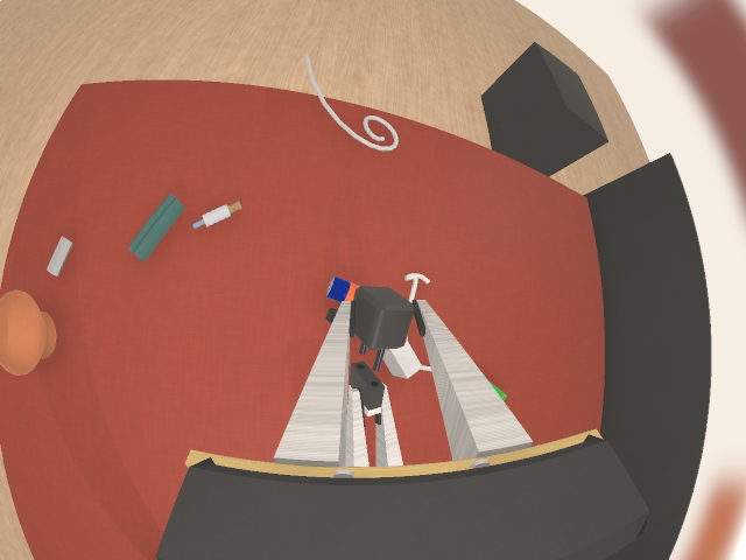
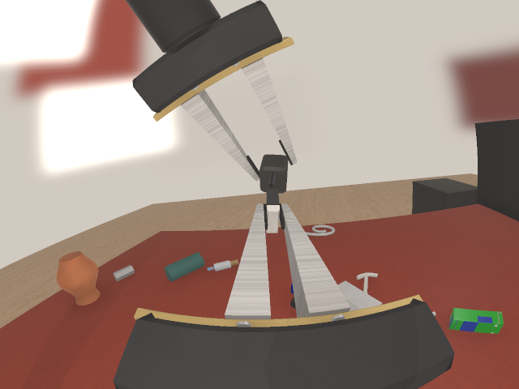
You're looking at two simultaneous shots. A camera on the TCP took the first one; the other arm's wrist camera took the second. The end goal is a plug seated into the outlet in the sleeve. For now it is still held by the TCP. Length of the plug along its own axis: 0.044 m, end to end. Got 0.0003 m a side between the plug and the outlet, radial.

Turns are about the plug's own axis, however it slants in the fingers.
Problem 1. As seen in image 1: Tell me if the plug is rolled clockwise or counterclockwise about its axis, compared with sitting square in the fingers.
counterclockwise
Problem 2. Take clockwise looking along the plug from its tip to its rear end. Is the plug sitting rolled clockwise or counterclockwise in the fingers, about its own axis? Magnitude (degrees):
clockwise, 25.7 degrees
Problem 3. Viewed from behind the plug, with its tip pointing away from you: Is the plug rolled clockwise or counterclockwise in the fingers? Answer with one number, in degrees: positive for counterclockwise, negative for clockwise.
25.7
